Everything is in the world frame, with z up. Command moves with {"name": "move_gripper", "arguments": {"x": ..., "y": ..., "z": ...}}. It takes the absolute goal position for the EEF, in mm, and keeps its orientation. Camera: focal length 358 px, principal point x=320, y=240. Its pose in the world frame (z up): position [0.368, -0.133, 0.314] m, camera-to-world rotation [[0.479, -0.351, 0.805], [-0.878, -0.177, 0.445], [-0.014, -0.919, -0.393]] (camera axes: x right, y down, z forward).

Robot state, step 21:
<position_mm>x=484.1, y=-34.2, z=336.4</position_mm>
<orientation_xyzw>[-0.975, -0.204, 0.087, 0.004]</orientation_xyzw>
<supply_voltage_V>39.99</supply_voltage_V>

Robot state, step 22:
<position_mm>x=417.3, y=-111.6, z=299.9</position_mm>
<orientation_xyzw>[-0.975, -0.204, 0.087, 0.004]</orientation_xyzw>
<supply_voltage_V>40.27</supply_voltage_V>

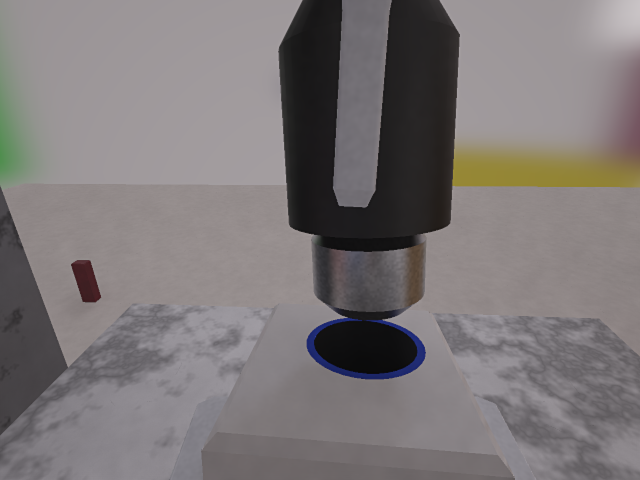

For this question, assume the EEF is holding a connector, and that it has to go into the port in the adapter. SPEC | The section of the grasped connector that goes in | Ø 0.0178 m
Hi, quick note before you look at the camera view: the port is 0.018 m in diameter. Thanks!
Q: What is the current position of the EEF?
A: x=417.3, y=-111.6, z=299.9
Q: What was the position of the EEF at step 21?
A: x=484.1, y=-34.2, z=336.4
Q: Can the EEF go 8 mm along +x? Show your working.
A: Now at x=417.3, y=-111.6, z=299.9
Move by x=8.0, y=0.0, z=0.0
x: 417.3 + 8.0 = 425.3
y: -111.6 + 0.0 = -111.6
z: 299.9 + 0.0 = 299.9
Answer: {"name": "move_gripper", "arguments": {"x": 425.3, "y": -111.6, "z": 299.9}}
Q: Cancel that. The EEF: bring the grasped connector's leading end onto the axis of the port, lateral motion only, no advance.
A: {"name": "move_gripper", "arguments": {"x": 419.2, "y": -110.7, "z": 299.5}}
